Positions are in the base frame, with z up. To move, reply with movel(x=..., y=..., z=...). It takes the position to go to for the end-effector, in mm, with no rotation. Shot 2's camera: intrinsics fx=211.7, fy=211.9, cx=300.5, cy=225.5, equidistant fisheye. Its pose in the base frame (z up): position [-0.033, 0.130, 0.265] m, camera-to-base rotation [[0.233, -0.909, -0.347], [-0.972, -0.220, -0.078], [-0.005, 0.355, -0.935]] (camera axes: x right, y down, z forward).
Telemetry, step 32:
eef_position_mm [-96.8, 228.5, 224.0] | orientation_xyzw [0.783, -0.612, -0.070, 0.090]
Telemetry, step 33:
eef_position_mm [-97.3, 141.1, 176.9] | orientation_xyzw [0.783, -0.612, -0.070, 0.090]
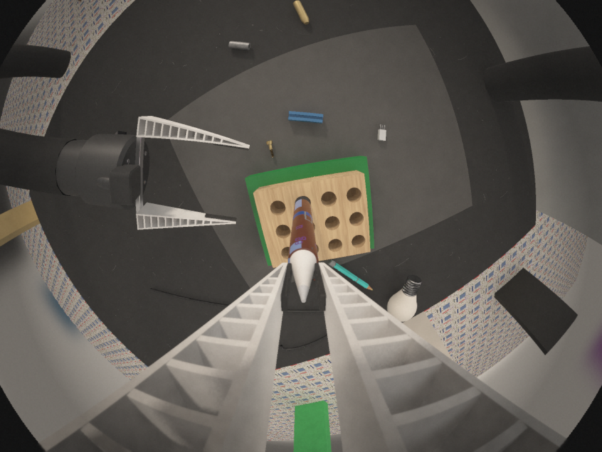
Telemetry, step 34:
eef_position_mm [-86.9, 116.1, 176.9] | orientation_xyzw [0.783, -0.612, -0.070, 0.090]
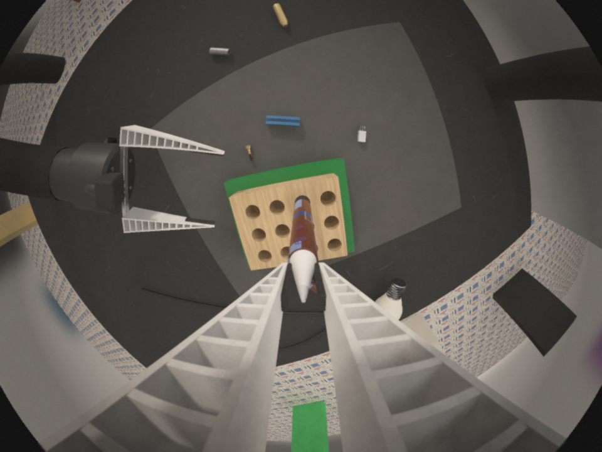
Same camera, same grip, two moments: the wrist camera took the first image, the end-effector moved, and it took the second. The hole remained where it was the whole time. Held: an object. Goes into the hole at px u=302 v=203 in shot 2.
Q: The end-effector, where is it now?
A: [-86.9, 116.1, 176.9]
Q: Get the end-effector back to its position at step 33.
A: movel(x=-97.3, y=141.1, z=176.9)
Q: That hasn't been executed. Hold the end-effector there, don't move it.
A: movel(x=-86.9, y=116.1, z=176.9)
